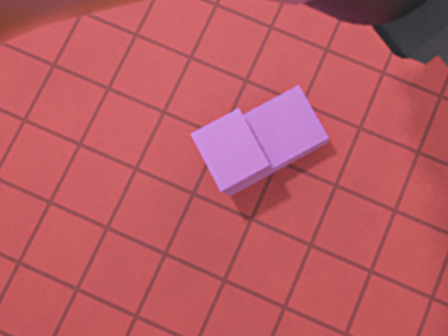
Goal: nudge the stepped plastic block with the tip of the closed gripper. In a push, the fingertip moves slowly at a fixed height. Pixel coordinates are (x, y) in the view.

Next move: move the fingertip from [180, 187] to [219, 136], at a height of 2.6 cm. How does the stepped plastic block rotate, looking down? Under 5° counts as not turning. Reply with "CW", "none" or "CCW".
CW
